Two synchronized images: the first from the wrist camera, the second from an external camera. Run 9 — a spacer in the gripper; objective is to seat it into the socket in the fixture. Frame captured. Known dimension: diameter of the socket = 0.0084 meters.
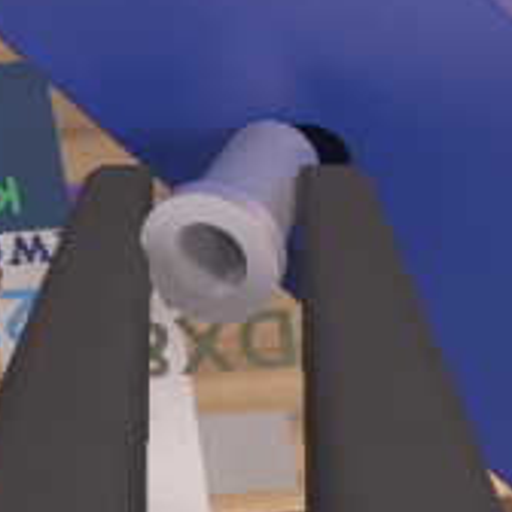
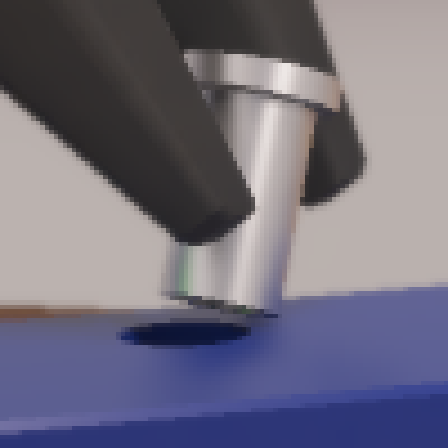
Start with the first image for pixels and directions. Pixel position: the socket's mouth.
[301, 168]
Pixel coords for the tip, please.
[273, 164]
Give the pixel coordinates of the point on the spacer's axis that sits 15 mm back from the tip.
[212, 252]
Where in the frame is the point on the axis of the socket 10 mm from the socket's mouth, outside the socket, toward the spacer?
[307, 236]
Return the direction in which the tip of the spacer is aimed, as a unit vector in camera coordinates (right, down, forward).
[0.33, -0.34, 0.88]
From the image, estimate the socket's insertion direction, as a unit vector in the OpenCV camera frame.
[0.00, -0.43, 0.90]
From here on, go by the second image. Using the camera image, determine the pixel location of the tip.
[218, 305]
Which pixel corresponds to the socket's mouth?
[183, 333]
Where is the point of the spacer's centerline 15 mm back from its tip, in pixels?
[259, 86]
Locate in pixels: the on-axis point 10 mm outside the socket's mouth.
[177, 184]
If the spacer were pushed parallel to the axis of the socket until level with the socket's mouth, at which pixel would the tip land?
[219, 327]
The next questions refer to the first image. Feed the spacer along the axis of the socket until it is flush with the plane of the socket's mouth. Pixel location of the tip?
[272, 154]
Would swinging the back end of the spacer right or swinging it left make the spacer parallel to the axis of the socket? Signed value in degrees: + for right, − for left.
19
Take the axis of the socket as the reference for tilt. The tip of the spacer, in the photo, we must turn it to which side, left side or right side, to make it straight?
left
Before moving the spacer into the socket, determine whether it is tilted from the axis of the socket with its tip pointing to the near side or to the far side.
Far side
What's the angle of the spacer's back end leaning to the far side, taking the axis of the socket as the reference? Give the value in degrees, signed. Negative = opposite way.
-6
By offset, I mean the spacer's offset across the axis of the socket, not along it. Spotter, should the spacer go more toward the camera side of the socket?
No
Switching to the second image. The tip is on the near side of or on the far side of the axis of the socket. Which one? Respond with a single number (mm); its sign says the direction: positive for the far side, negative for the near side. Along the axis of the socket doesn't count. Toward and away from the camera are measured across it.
1.5
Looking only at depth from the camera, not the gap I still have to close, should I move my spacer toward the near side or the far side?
Toward the near side.
